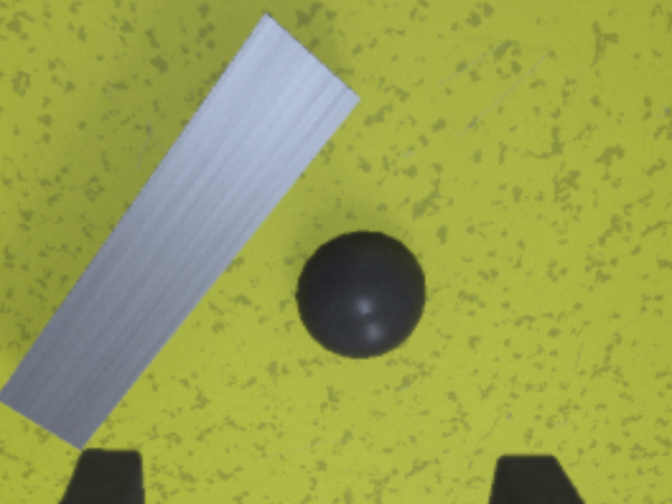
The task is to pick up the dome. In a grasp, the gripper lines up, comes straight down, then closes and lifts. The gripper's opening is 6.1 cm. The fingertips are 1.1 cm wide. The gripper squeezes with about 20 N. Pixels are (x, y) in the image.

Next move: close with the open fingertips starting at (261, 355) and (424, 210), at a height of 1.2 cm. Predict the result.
It slips out of the fingers as they lift.
